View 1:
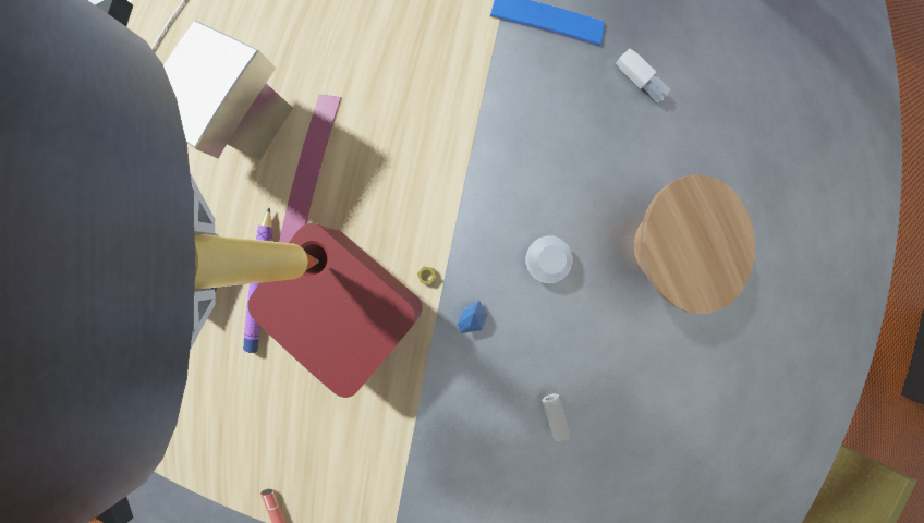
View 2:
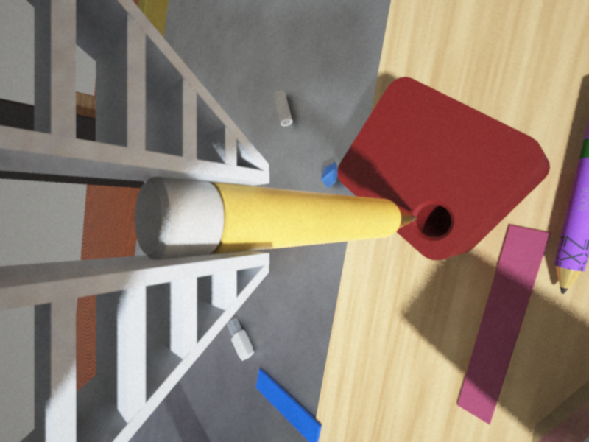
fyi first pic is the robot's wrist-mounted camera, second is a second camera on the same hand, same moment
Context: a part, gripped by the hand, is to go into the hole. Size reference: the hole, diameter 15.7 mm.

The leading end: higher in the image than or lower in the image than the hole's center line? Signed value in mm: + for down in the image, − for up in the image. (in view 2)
-1.2
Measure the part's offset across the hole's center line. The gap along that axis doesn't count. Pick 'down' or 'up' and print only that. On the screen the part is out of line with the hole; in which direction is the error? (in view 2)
up
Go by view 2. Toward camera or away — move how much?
5.3 mm toward the camera.
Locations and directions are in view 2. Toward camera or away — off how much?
5.3 mm away from the camera.
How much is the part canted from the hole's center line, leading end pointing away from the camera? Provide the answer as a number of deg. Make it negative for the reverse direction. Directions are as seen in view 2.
0
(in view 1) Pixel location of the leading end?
x=317, y=261
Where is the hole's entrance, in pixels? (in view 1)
x=312, y=259
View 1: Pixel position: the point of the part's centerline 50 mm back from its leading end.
x=273, y=261
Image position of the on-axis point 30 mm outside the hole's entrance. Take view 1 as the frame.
x=288, y=258
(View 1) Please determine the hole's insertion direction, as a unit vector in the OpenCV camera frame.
[0.00, 0.00, 1.00]
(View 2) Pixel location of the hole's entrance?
x=431, y=220
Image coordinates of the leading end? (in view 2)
x=415, y=218
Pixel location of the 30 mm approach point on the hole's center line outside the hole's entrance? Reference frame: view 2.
x=404, y=221
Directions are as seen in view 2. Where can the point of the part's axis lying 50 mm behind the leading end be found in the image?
x=357, y=218
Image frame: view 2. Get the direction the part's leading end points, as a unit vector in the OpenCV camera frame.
[0.71, 0.00, 0.71]
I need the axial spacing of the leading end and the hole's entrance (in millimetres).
6.2 mm
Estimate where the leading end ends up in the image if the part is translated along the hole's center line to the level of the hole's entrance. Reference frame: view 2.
x=420, y=218
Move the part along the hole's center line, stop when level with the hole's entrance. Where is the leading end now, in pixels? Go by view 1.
x=321, y=261
